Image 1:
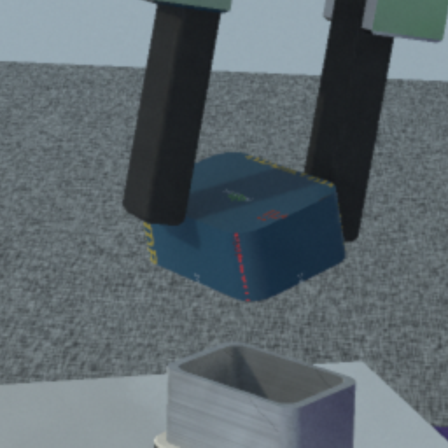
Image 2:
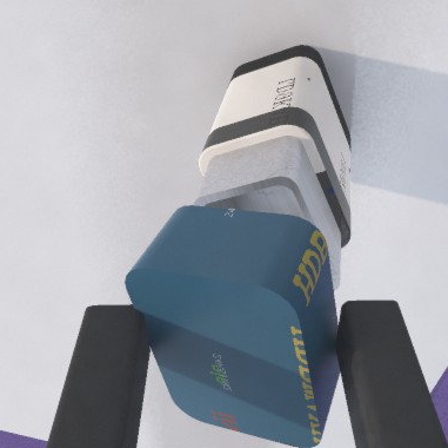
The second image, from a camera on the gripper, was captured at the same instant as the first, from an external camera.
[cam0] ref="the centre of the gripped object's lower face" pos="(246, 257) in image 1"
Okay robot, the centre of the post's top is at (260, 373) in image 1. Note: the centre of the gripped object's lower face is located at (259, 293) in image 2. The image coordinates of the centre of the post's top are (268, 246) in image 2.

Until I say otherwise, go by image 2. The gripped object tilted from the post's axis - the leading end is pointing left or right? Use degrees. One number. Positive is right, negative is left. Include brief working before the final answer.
Leading end at (259, 293)
10 mm back along its center line: (243, 327)
If it were straight, that would be at (253, 328)
The difference has a component of 10.2 px left
At about 4.67 px/mm, that's 10.2 / 4.67 = 2.2 mm
Its back end leans asin(2.2 / 10) = 13° that way, so its leading end points right
Final answer: 13
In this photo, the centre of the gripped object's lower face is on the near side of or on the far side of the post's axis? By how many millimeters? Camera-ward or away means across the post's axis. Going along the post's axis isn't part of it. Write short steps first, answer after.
Image 2: leading end at (259, 293), post at (268, 246)
Image 1: leading end at (246, 257), post at (260, 373)
Let g be the gap along the axis, d the offset away from image 2's camera, and s the offset to the right in image 2
s ≈ -0.2 mm
In image 2 it looks 10.8 mm out along the axis: 0.68 g + 0.73 d = 10.8
In image 1 it looks 30.4 mm out along the axis: 0.94 g - 0.32 d + 0.14 s = 30.4
Solving: g = 28.4 mm, d = -11.7 mm
Final answer: 11.7 mm to the near side
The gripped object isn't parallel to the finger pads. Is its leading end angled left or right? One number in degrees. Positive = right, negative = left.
23
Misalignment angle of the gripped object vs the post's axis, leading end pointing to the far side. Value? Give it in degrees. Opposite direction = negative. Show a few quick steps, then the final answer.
Leading end at (259, 293)
10 mm back along its center line: (243, 327)
If it were straight, that would be at (253, 328)
The difference has a component of 1.8 px to the far side
At about 3.05 px/mm, that's 1.8 / 3.05 = 0.6 mm
Its back end leans asin(0.6 / 10) = 3° that way, so its leading end points to the near side
Final answer: -3
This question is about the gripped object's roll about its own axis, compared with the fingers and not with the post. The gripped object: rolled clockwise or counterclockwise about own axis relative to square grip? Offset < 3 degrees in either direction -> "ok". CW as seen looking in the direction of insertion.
Counterclockwise
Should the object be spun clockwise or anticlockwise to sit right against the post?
anticlockwise
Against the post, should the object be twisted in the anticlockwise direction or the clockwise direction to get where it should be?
anticlockwise
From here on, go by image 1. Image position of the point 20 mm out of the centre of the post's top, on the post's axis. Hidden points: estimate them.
(262, 301)
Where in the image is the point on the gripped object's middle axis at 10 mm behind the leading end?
(240, 223)
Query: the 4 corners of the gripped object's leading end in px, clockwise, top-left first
(139, 258), (240, 211), (357, 255), (253, 307)
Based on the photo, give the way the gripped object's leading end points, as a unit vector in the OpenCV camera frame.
[0.19, 0.95, 0.25]
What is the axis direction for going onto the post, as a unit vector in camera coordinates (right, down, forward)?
[-0.01, 0.99, 0.14]
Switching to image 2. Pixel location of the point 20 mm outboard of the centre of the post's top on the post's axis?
(259, 300)
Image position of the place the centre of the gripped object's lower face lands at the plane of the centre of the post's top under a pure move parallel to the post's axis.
(273, 215)
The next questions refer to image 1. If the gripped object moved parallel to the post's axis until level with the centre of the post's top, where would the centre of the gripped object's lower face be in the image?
(243, 358)
